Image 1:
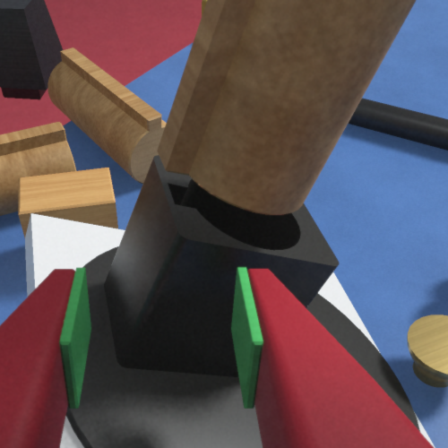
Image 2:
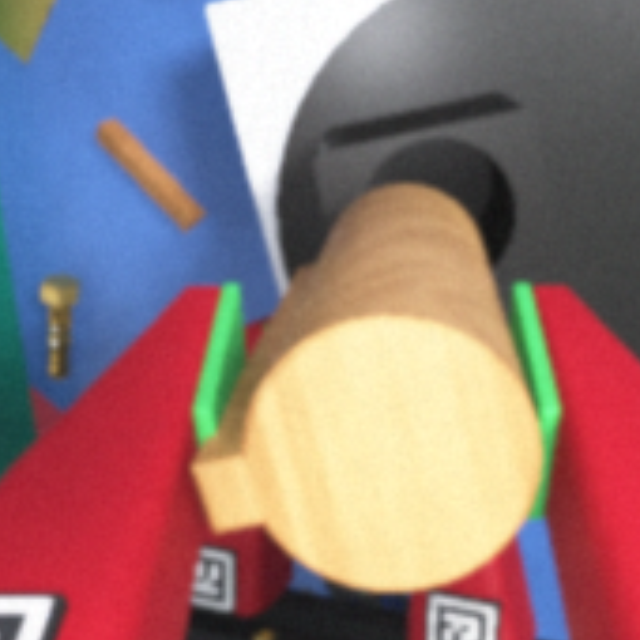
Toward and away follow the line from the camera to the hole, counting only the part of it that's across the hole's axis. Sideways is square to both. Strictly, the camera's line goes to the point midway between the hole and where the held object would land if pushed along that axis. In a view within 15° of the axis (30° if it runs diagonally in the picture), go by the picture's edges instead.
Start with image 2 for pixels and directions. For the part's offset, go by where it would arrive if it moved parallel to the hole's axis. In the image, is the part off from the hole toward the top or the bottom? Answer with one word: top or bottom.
bottom
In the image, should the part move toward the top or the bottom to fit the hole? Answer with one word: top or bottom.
top
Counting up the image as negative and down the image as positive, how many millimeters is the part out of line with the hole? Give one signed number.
+7.1 mm
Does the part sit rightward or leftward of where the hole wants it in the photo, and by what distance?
Leftward, 7.4 mm
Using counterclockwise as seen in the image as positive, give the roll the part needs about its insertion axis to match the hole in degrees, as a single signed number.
-2
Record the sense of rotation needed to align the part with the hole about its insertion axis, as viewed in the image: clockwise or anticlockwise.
clockwise
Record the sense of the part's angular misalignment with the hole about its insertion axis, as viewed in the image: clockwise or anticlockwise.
anticlockwise
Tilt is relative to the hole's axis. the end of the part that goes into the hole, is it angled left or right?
right
